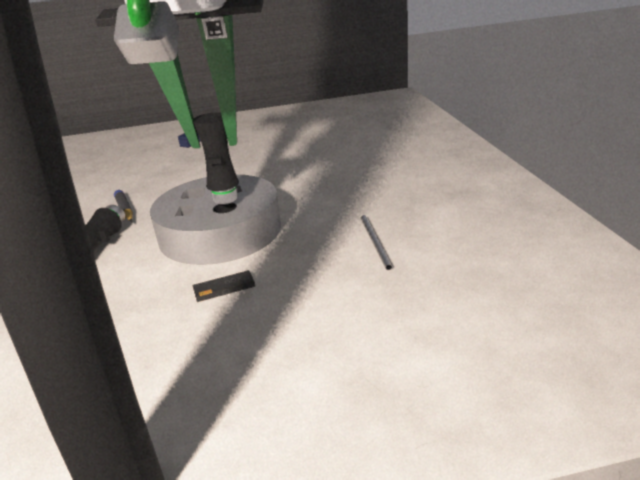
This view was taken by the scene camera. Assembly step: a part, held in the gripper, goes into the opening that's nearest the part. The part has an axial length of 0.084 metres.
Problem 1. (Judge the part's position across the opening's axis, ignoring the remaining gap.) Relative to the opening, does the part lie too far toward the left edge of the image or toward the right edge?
It lies too far toward the right edge.
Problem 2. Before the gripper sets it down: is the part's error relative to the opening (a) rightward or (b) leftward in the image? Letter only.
a
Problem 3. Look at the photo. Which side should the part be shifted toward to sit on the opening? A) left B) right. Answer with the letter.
A
